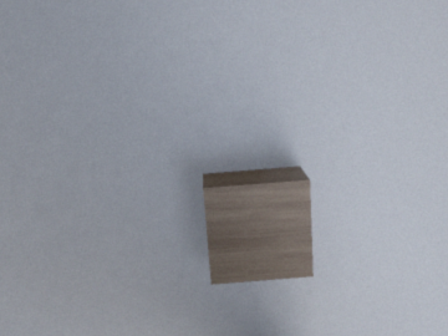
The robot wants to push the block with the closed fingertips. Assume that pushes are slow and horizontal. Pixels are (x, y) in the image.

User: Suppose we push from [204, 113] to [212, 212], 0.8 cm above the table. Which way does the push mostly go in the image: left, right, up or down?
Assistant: down

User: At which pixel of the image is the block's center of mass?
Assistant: [256, 223]

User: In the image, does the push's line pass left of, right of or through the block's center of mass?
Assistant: Left of it

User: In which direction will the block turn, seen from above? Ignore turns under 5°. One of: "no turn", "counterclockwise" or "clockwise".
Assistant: counterclockwise
